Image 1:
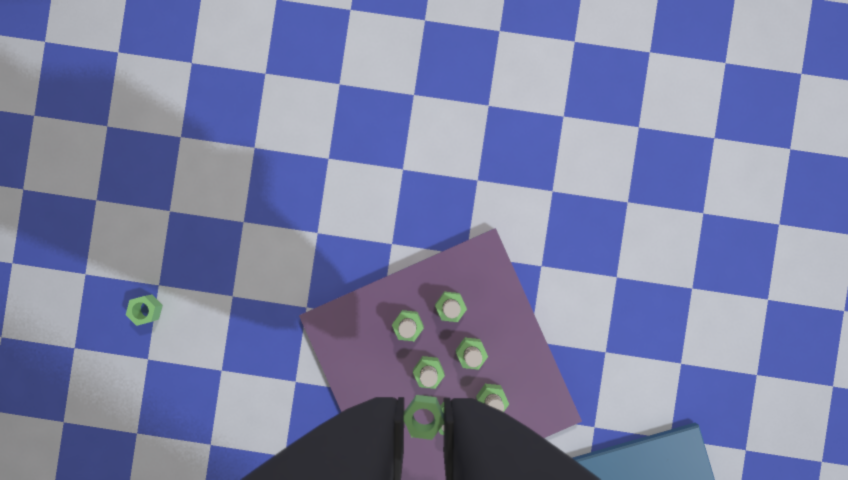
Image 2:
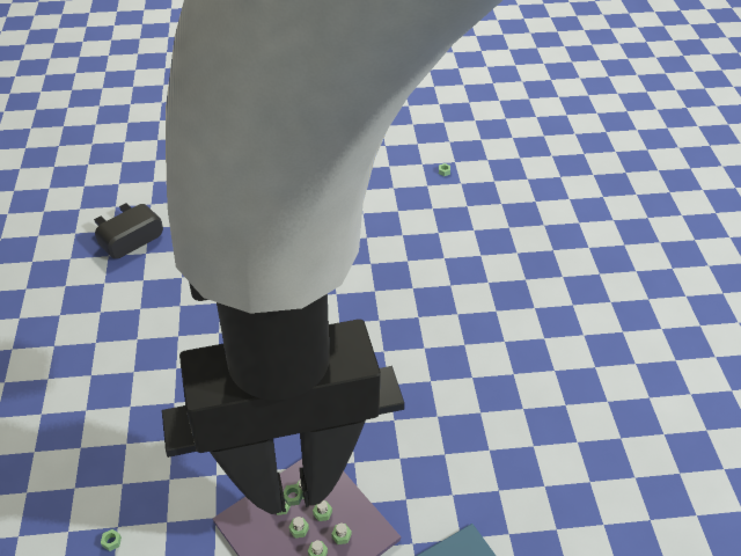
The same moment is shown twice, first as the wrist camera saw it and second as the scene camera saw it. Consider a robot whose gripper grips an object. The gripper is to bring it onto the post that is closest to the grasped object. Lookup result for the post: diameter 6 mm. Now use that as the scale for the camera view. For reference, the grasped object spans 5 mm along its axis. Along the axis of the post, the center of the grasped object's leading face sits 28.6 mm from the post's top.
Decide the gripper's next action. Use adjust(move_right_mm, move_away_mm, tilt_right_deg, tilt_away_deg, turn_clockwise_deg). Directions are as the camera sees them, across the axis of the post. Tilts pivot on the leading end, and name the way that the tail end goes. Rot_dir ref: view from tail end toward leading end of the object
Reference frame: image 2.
adjust(1.0, 0.8, 2, 0, 0)
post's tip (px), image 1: [428, 378]
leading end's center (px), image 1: [424, 413]
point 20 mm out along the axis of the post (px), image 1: [428, 399]
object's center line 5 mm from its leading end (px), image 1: [423, 420]
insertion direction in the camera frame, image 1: [0.01, 0.00, 1.00]
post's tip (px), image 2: [298, 521]
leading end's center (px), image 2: [293, 497]
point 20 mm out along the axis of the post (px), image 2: [296, 503]
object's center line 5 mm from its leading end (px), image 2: [292, 493]
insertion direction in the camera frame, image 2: [-0.01, 0.69, 0.73]
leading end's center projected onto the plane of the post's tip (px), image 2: [296, 523]
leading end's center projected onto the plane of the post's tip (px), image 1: [425, 380]

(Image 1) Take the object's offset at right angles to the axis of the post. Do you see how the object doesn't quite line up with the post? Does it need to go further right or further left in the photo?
It needs to go further right.

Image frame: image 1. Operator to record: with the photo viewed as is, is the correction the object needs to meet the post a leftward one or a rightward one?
Rightward
